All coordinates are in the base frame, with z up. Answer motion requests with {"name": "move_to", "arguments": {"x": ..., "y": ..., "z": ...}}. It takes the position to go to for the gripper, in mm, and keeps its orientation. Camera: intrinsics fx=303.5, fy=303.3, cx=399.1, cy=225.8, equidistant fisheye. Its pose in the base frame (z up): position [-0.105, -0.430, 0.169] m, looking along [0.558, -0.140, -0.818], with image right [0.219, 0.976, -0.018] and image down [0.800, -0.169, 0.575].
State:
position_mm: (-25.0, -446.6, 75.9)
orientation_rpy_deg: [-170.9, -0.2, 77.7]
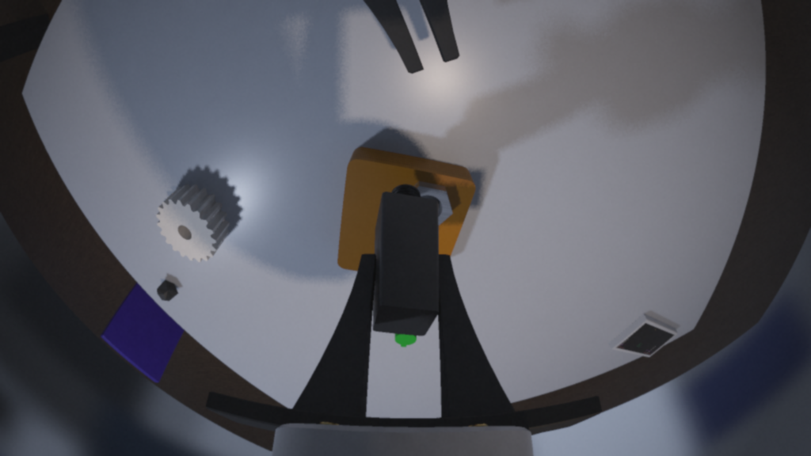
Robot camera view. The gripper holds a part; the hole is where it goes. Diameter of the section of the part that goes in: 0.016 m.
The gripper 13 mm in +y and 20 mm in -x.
{"name": "move_to", "arguments": {"x": -45.0, "y": -433.6, "z": 75.9}}
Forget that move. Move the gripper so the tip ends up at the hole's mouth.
{"name": "move_to", "arguments": {"x": -10.0, "y": -437.5, "z": 68.2}}
